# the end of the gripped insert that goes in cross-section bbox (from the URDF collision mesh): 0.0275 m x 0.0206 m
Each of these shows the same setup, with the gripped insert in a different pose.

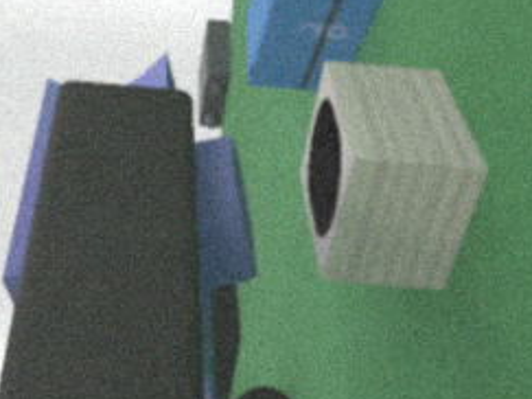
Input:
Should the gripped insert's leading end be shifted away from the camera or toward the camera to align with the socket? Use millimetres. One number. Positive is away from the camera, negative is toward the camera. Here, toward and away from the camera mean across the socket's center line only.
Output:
11.4
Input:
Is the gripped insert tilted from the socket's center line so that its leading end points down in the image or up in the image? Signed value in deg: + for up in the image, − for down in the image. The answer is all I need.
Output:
15.8
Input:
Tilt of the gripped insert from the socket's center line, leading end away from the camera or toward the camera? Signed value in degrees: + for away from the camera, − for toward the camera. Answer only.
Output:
-11.3
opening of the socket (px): (323, 166)
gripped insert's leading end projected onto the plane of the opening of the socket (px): (334, 212)

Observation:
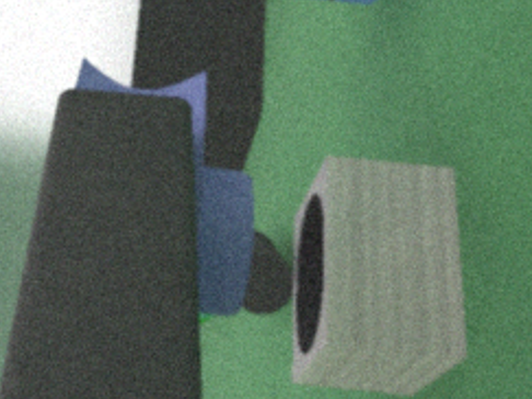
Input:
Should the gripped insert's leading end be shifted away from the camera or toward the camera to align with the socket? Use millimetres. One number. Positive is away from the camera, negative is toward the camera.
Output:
1.4
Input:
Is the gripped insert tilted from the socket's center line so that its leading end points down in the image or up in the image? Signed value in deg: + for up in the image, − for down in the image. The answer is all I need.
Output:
-1.7
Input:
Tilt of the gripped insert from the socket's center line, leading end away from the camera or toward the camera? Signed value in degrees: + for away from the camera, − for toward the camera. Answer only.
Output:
-0.7
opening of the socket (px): (309, 272)
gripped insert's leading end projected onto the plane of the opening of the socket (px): (313, 251)

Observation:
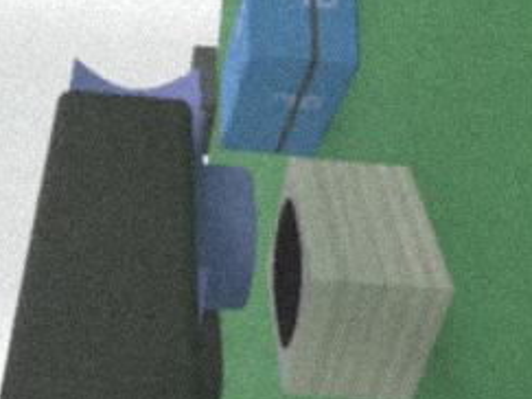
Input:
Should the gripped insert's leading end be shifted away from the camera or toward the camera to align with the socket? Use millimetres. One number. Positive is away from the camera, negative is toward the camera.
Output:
0.3
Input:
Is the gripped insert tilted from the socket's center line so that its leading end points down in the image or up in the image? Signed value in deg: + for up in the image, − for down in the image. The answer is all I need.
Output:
0.0
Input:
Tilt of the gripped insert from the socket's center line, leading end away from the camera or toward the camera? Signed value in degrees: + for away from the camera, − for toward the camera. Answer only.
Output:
0.0
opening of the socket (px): (286, 271)
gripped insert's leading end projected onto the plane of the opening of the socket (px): (288, 241)

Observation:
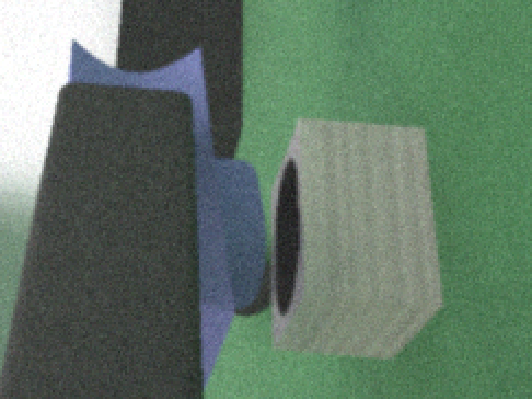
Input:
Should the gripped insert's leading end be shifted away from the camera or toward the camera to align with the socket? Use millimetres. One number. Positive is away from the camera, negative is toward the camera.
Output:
-0.1
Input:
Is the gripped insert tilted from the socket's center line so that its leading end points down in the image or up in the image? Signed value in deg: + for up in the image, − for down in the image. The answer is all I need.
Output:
1.0
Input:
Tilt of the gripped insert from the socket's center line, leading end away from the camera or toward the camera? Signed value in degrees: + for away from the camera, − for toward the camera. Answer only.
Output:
6.5
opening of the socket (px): (286, 236)
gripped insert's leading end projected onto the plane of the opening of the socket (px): (286, 236)

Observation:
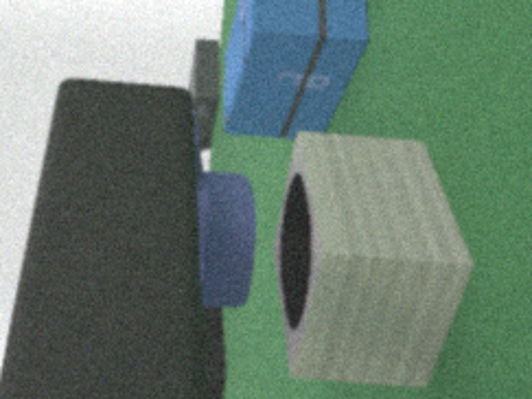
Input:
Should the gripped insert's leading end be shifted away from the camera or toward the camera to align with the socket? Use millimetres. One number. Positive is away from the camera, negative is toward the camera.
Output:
-7.5
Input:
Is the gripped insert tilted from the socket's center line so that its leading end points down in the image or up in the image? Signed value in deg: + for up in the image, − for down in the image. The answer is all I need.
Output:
0.7
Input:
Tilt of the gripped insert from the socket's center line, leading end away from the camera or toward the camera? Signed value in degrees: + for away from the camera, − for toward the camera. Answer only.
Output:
-0.8
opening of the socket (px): (294, 249)
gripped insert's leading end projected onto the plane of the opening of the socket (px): (286, 243)

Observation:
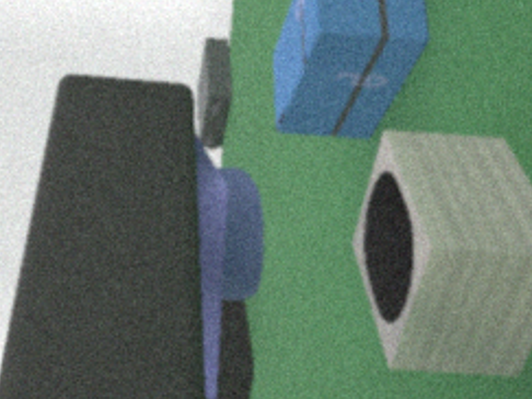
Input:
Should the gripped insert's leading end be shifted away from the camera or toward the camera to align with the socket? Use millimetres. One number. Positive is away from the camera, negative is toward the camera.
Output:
-5.2
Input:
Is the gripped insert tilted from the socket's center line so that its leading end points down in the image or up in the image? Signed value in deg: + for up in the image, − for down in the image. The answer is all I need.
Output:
3.8
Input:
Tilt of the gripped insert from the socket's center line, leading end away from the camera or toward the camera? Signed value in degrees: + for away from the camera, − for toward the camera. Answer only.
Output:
1.8
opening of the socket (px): (386, 245)
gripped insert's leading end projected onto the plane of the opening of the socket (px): (377, 239)

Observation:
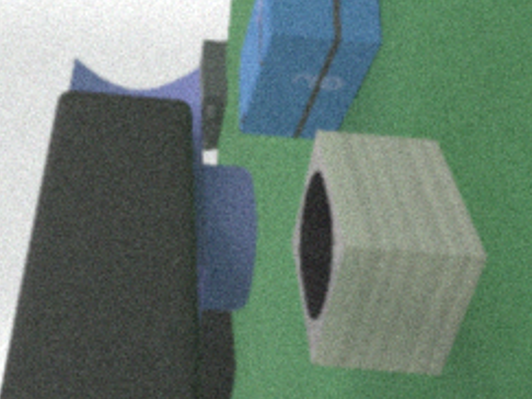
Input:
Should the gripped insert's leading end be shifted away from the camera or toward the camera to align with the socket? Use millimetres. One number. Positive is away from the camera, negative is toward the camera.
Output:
0.0
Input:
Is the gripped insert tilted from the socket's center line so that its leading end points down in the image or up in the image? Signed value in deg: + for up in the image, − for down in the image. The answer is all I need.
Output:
0.0
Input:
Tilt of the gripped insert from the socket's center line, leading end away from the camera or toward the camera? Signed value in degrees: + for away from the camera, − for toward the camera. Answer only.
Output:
0.0
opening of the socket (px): (314, 243)
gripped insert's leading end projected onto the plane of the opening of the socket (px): (314, 243)
